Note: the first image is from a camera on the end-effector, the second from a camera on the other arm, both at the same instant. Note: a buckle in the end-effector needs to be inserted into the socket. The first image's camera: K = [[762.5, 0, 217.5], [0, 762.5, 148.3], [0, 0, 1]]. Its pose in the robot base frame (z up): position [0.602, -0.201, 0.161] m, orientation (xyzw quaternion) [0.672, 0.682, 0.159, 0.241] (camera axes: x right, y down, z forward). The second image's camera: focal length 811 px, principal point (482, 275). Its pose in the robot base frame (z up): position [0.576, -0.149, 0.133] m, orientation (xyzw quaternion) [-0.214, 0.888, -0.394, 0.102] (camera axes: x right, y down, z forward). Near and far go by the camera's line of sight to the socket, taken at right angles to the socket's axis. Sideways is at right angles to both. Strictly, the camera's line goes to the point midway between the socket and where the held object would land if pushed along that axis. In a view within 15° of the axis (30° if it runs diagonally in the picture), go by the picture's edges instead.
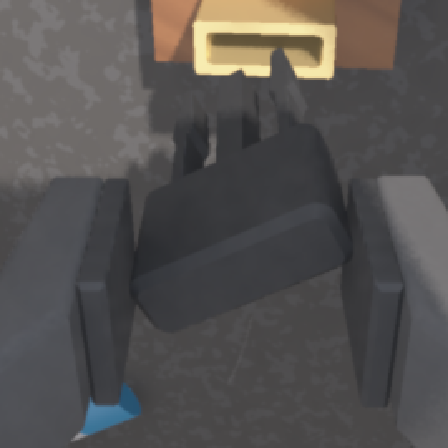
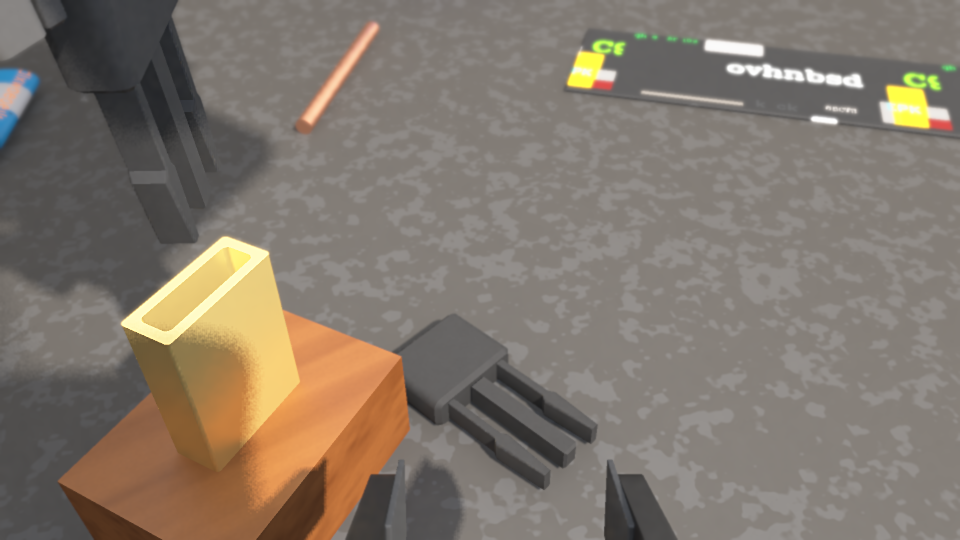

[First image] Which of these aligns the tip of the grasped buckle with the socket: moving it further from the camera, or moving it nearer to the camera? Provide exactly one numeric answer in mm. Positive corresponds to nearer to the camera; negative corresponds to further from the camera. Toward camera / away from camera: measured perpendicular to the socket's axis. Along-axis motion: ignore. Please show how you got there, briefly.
The first image: tip at (238, 86), socket at (263, 50)
The second image: tip at (191, 202), socket at (198, 286)
Let g be the gap along the axis, d the offset away from the first image's camera, and s the offset to the right in the first image
s ≈ -2.8 mm
In the first image it looks 5.5 mm out along the axis: 0.43 g + 0.9 d + 0.02 s = 5.5
In the second image it looks 11.4 mm out along the axis: 0.77 g + 0.56 d - 0.3 s = 11.4
Solving: g = 14.1 mm, d = -0.6 mm
Answer: -0.6
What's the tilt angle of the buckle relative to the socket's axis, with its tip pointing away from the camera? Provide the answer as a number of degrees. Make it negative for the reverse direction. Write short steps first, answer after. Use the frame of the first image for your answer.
Tip at (238, 86)
30 mm back along its center line: (239, 206)
If it were straight, that would be at (213, 215)
The difference has a component of 12.6 px nearer to the camera
At about 7.28 px/mm, that's 12.6 / 7.28 = 1.7 mm
Its tail end leans asin(1.7 / 30) = 3° that way, so its tip points further from the camera
Answer: 3
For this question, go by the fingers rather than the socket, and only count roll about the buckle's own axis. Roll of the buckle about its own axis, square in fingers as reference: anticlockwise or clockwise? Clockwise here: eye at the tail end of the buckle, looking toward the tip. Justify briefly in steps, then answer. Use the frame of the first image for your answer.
Across its tip, its midline runs from (189, 109) to (289, 61)
Square in the fingers, that would run from (182, 86) to (295, 85)
So it's rolled about 28° anticlockwise
Answer: Anticlockwise
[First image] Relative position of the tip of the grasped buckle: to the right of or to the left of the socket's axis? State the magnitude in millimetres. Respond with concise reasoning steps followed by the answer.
Tip at (238, 86), socket at (263, 50)
Gap along the axis ≈ 14.1 mm
Pushed straight in, it lands at (246, 43)
Its miss has a component of 17.7 px to the left
Scale that way ≈ 6.35 px/mm
Offset = 17.7 / 6.35 = 2.8 mm
Answer: Left, 2.8 mm
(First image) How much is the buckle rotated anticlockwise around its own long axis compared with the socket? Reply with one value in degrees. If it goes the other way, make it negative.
28
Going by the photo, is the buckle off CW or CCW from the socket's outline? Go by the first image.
It's off 28° CCW.
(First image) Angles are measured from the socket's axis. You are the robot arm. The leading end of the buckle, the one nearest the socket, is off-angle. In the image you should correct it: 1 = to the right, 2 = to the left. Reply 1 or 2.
1
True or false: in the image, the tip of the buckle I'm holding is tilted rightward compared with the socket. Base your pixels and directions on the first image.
False
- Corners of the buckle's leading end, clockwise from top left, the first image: (181, 96), (281, 46), (297, 75), (198, 122)
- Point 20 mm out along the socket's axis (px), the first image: (254, 113)
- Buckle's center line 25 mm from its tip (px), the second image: (130, 41)
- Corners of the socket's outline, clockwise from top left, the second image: (138, 320), (225, 245), (253, 256), (167, 333)
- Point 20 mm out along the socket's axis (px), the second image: (160, 174)
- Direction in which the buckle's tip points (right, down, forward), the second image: [0.02, 0.67, 0.74]
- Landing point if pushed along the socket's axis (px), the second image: (215, 278)
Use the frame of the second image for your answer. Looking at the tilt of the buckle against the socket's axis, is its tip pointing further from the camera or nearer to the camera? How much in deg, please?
Further, 5°
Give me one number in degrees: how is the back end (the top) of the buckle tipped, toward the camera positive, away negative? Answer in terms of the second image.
+5°
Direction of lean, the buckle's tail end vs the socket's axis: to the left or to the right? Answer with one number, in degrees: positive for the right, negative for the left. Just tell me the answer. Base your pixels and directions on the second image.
-3
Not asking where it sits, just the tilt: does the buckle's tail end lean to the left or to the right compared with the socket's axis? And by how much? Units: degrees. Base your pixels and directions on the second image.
Left, 3°
